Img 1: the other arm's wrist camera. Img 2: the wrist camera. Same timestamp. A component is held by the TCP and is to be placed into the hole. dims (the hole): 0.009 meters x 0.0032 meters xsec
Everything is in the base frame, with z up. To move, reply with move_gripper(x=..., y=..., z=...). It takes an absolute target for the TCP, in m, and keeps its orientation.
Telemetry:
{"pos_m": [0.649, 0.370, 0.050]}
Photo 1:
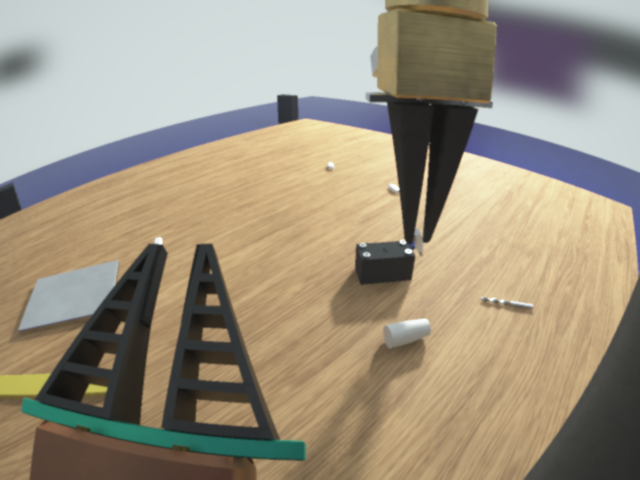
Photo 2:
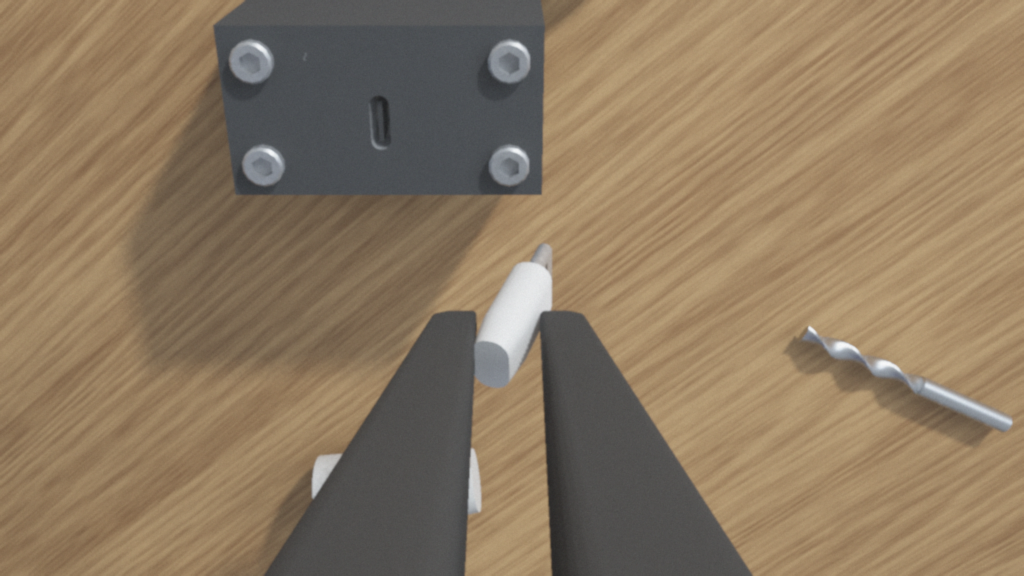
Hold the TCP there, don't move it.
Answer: move_gripper(x=0.649, y=0.370, z=0.050)
